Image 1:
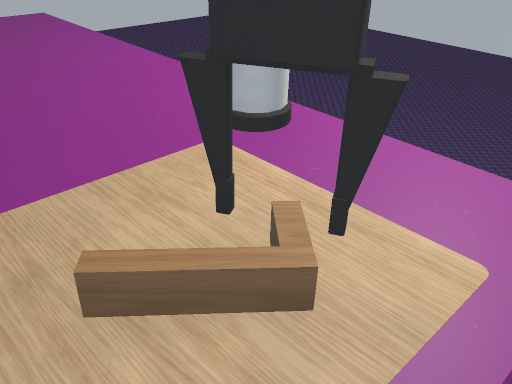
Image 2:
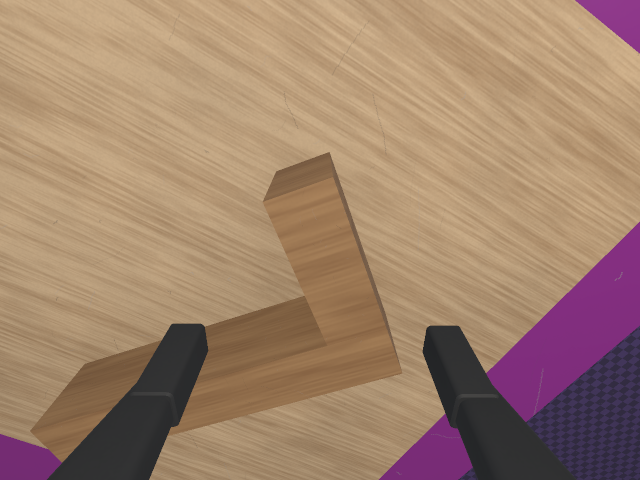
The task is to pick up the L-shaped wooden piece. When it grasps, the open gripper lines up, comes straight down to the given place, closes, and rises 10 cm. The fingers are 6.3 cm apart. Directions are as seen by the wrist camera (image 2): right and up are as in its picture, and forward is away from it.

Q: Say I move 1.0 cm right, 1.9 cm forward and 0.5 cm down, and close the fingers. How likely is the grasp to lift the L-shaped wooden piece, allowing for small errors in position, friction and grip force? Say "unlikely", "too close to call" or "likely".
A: likely

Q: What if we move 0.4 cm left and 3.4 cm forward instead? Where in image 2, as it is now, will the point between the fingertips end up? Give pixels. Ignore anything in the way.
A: (307, 314)

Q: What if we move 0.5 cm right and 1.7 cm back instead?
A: (337, 359)
